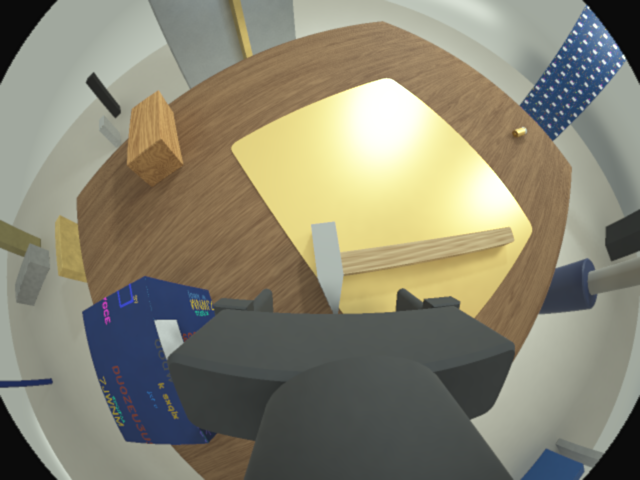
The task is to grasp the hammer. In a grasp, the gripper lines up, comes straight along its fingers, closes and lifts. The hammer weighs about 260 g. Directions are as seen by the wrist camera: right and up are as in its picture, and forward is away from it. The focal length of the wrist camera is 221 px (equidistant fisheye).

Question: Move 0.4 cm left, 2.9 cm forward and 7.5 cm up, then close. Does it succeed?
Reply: No.

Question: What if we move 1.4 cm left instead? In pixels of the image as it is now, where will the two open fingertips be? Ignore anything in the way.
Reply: (254, 301) and (377, 302)

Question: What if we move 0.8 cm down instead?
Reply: (273, 311) and (394, 310)
